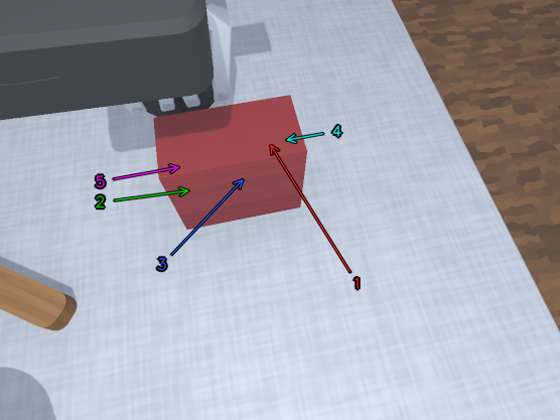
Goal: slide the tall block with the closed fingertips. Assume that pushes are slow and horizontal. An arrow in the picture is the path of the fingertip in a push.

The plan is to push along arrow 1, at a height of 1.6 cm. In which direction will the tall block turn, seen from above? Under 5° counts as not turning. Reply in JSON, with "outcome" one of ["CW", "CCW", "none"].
{"outcome": "CCW"}
